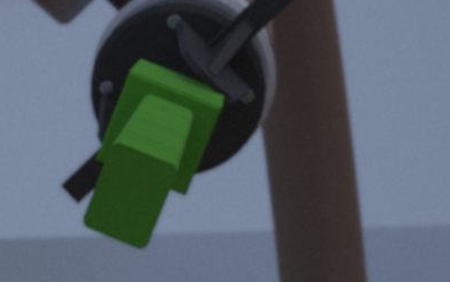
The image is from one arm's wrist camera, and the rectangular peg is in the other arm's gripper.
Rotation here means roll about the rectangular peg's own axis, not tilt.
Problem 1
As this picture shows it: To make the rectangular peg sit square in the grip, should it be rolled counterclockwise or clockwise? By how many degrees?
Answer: Clockwise, 24°
